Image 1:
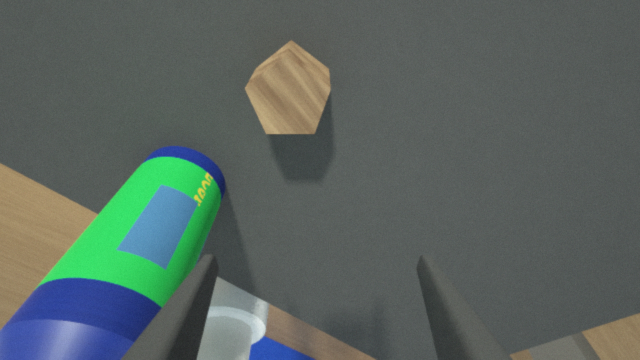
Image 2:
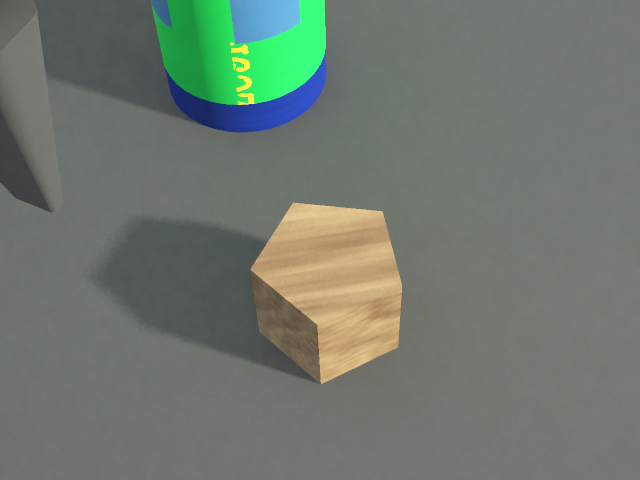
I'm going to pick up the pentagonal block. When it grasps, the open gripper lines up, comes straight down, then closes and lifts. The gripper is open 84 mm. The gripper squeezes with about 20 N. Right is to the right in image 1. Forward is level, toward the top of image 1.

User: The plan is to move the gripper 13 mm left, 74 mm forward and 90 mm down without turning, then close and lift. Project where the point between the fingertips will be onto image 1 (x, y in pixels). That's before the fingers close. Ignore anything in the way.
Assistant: (291, 25)

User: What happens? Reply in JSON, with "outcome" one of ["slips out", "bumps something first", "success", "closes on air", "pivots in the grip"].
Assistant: {"outcome": "closes on air"}
